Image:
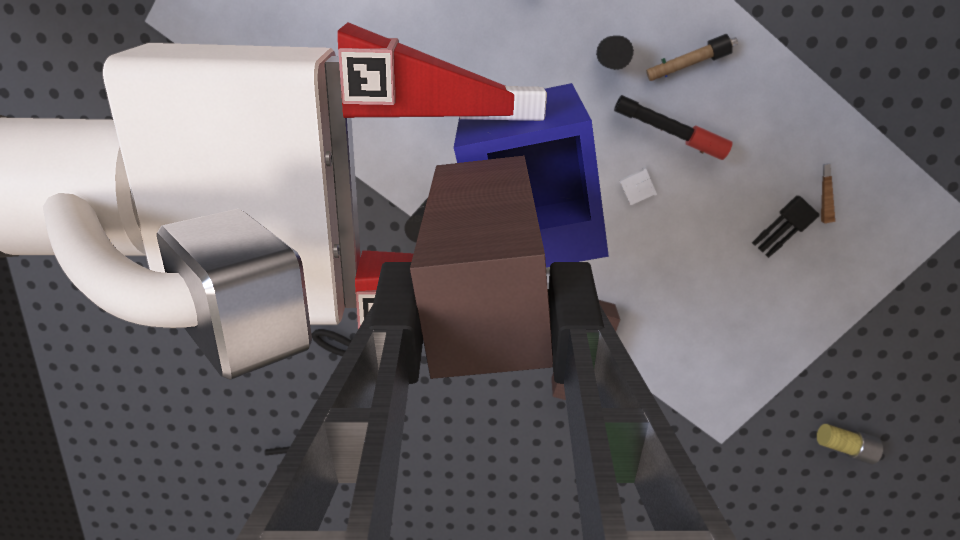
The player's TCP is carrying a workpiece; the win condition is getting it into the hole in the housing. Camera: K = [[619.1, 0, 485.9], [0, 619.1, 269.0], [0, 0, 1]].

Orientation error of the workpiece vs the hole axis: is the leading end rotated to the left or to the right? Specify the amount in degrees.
Left, 1 degree
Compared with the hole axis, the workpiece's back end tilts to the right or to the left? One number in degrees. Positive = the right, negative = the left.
1
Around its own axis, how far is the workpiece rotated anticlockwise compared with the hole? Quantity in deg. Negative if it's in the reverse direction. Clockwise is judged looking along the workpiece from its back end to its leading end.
-5
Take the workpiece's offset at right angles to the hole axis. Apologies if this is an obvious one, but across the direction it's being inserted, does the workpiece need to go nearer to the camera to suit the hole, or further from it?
nearer
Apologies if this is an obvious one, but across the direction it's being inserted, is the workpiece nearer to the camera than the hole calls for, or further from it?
further
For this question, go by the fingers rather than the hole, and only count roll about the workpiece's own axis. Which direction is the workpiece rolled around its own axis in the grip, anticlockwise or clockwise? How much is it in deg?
Anticlockwise, 6 degrees
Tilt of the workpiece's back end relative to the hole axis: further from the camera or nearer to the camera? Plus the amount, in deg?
Nearer, 3 degrees
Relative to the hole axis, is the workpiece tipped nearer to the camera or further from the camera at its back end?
Nearer
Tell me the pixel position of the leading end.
(485, 202)
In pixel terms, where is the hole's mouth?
(540, 187)
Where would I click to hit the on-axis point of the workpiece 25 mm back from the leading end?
(485, 229)
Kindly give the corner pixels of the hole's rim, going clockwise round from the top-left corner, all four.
(486, 153), (579, 135), (591, 220), (504, 236)
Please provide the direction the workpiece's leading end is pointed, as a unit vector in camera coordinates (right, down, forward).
[0.00, -0.43, 0.90]
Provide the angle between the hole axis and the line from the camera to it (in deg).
21 degrees
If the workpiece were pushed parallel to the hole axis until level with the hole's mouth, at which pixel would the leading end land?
(485, 198)
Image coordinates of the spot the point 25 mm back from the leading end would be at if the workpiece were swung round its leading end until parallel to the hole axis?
(484, 232)
